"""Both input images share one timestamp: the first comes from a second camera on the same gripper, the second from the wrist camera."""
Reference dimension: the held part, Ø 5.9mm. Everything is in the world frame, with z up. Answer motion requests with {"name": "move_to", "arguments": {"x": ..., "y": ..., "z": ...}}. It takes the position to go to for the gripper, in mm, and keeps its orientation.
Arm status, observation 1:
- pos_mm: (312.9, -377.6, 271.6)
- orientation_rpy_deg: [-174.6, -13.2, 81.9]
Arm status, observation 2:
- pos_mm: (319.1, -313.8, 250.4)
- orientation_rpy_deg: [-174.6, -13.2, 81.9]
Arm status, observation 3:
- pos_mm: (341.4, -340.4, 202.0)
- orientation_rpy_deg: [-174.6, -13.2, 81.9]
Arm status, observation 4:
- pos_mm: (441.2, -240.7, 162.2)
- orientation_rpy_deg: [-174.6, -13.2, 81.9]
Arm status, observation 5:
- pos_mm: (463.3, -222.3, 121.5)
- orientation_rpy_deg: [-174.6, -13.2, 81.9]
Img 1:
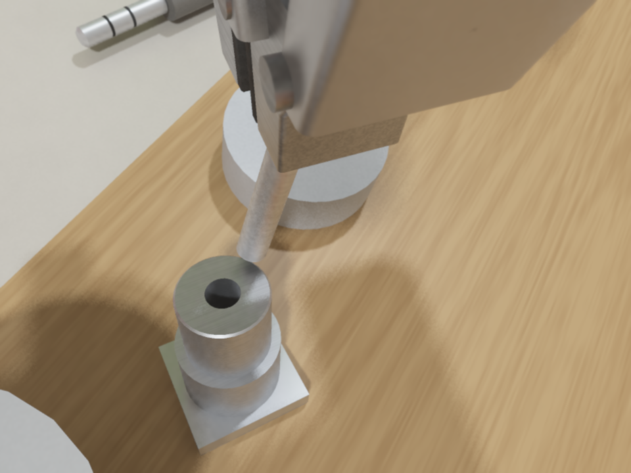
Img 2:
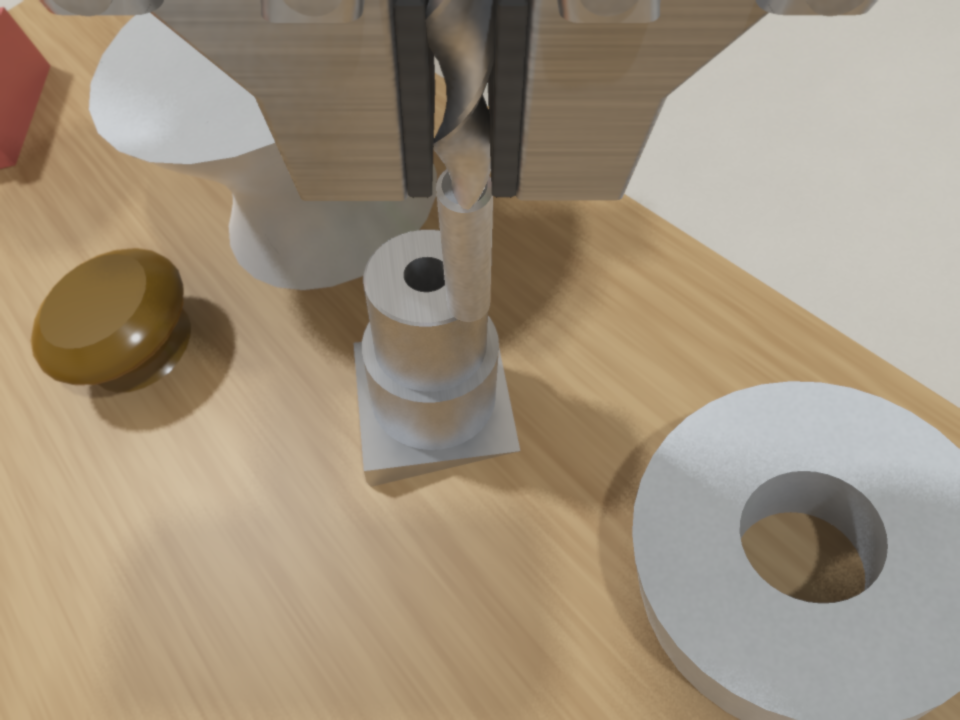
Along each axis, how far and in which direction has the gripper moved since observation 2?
(144.2, 91.5, -128.9)

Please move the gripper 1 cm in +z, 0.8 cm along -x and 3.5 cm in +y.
{"name": "move_to", "arguments": {"x": 455.3, "y": -187.3, "z": 131.5}}
